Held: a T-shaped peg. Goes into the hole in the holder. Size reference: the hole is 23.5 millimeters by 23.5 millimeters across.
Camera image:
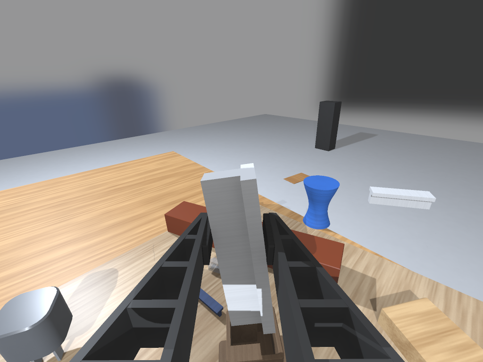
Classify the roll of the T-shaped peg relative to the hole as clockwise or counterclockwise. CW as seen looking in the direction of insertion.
clockwise

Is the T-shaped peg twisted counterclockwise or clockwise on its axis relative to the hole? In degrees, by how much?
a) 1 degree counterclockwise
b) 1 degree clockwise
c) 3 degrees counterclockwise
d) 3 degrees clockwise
d

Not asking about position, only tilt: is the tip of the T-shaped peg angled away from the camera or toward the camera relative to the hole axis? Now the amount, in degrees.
5 degrees toward

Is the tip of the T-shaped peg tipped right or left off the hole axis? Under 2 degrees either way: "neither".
right

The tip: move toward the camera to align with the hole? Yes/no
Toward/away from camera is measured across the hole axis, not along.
no

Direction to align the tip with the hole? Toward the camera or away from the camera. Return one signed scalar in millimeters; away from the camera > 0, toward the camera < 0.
2.5
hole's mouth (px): (252, 331)
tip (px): (252, 315)
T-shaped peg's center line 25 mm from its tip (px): (245, 275)
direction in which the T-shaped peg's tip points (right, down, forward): [0.14, 0.93, 0.33]
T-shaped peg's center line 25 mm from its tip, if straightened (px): (251, 278)
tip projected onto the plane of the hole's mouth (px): (252, 335)
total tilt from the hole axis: 8 degrees
